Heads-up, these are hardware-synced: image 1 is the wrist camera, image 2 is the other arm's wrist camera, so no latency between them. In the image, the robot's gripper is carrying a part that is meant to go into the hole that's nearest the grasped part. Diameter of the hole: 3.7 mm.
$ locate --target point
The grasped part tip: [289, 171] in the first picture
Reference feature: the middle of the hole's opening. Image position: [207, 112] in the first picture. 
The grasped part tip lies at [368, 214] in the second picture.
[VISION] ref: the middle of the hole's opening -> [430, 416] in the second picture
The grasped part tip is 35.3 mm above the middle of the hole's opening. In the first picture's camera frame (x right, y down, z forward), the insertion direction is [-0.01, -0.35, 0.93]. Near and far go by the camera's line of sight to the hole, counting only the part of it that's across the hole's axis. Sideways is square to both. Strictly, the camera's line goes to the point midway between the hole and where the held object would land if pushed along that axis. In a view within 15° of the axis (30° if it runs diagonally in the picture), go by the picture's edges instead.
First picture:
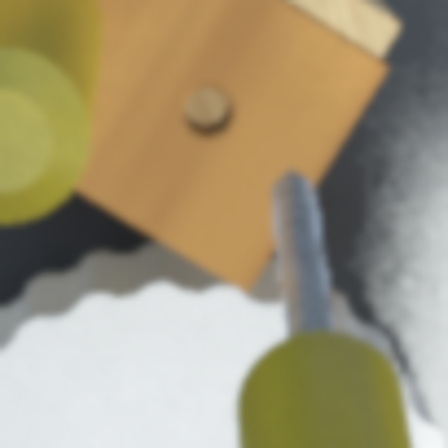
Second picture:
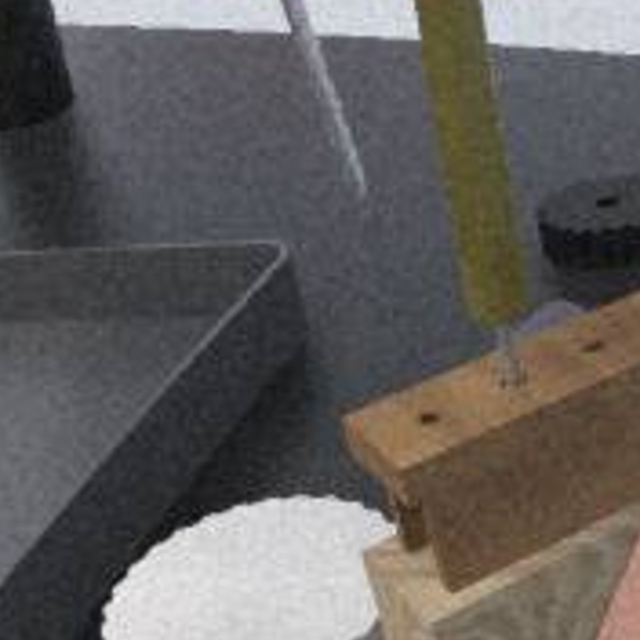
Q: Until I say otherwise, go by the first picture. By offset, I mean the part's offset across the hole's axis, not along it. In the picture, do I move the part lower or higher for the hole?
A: Move it lower in the picture.

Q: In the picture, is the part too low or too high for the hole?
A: It's too high in the picture.

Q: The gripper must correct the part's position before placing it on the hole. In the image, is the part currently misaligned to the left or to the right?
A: To the right

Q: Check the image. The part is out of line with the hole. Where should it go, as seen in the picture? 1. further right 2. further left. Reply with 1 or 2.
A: 2

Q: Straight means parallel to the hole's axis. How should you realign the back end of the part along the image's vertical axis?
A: Tilt it up
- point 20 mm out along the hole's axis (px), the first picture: [213, 148]
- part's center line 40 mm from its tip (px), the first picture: [322, 426]
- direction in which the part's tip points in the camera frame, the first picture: [-0.01, -0.53, 0.85]
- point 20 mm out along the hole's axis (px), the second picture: [403, 297]
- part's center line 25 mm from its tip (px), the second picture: [307, 44]
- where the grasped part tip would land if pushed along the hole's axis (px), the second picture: [417, 433]
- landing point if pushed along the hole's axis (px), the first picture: [267, 103]

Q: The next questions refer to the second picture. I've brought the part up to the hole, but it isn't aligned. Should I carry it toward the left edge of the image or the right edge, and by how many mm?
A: The right edge, 2.4 mm

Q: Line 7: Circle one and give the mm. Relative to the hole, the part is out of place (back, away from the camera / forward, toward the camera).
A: Forward, toward the camera, 4.2 mm

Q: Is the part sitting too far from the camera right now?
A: No
